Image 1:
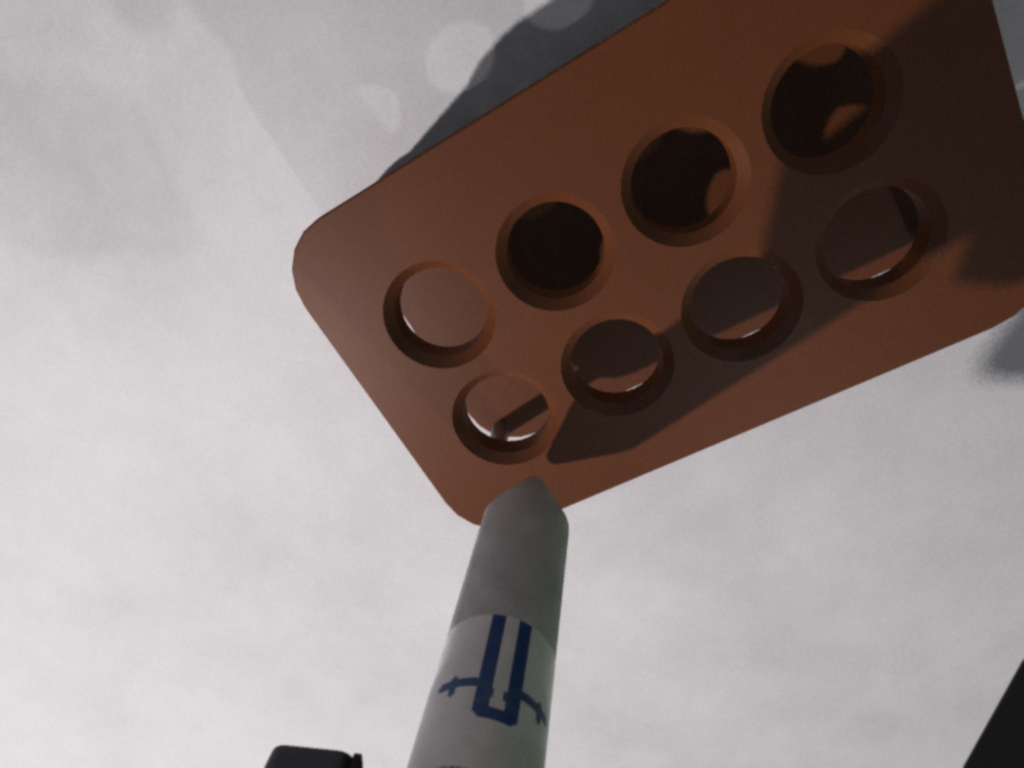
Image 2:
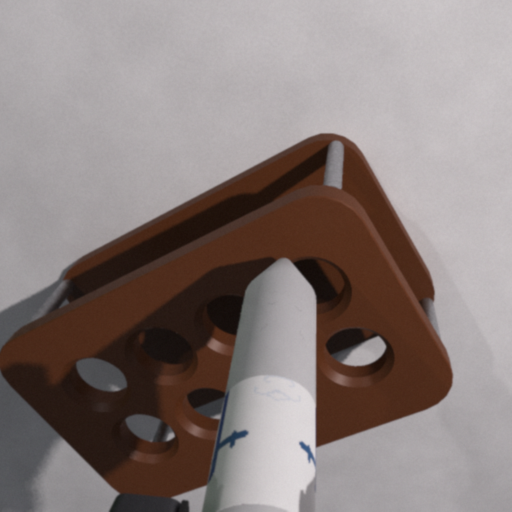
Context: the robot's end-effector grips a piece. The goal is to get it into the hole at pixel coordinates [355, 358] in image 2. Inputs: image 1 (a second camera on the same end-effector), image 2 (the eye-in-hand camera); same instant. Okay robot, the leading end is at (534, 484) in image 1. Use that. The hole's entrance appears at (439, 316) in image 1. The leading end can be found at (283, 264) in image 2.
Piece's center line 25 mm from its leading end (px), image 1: (518, 562)
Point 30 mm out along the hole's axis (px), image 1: (405, 382)
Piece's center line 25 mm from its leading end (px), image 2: (277, 330)
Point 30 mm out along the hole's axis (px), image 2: (355, 445)
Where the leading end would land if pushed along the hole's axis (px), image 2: (286, 252)
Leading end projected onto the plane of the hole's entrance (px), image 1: (535, 469)

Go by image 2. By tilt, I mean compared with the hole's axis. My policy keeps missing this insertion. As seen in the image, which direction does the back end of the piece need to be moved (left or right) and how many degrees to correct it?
Left, 4 degrees

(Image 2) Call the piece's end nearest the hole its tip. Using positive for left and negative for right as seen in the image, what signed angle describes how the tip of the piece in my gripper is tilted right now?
4°

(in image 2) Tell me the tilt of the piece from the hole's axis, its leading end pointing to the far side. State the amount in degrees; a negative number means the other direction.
-1

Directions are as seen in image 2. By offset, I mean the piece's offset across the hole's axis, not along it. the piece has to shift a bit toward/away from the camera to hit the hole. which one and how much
away, 32.8 mm

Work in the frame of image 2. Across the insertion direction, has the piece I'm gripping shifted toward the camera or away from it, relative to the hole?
It has shifted toward the camera.

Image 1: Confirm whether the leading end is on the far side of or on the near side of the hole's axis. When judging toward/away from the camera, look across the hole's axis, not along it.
Far side

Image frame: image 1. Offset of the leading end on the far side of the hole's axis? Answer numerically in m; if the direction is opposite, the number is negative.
+0.0291
